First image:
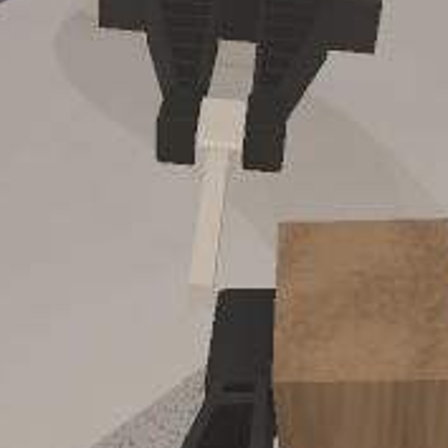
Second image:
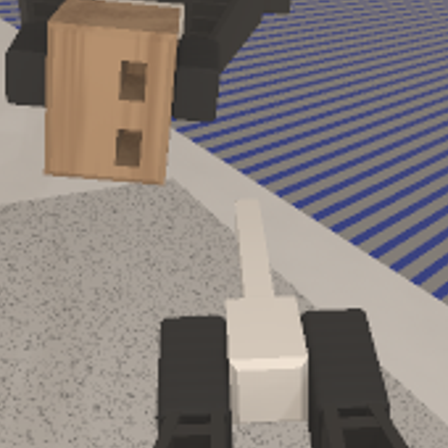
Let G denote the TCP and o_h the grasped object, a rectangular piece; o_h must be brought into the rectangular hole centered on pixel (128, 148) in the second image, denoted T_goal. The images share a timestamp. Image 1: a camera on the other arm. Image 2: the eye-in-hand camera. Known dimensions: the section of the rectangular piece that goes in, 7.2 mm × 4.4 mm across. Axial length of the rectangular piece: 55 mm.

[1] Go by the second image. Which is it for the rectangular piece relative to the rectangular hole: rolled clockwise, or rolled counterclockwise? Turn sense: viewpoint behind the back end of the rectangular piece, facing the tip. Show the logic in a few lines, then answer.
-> Across its tip, its midline runs from (235, 217) to (259, 216)
Matched to the rectangular hole, that would run from (235, 215) to (258, 217)
So it's rolled about 9° counterclockwise
Final answer: Counterclockwise
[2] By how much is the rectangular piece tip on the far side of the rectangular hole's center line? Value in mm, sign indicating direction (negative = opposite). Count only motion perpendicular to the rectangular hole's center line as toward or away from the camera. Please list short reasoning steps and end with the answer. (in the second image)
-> The second image: tip at (247, 216), rectangular hole at (128, 148)
The first image: tip at (200, 297), rectangular hole at (333, 316)
Let g be the gap along the axis, d the offset away from the second image's camera, and s the offset to the right in the second image
s ≈ 23.3 mm
In the second image it looks 7.3 mm out along the axis: 0.35 g + 0.92 d - 0.19 s = 7.3
In the first image it looks 3.9 mm out along the axis: 0.78 g - 0.62 d + 0.04 s = 3.9
Solving: g = 10.7 mm, d = 8.7 mm
Final answer: 8.7
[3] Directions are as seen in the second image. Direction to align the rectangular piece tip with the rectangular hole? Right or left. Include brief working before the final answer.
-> Tip at (247, 216), rectangular hole at (128, 148)
Gap along the axis ≈ 10.8 mm
Pushed straight in, it lands at (244, 194)
Its miss has a component of 117.7 px right
Scale that way ≈ 5.04 px/mm
Offset = 117.7 / 5.04 = 23.4 mm
Final answer: Left
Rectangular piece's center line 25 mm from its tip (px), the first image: (212, 201)
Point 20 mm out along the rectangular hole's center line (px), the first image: (330, 228)
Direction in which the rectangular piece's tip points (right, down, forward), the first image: [-0.01, 0.65, -0.76]
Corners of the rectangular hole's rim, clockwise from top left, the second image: (117, 128), (142, 131), (139, 167), (114, 165)
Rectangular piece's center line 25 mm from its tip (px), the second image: (255, 281)
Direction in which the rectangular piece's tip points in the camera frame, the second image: [-0.01, -0.39, 0.92]
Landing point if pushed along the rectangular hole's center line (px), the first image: (193, 347)
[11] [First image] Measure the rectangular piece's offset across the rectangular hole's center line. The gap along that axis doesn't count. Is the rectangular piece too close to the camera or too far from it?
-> Too far
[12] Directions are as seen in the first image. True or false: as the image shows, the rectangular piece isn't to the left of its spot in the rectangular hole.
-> False
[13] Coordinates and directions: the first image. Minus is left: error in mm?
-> -22.9 mm
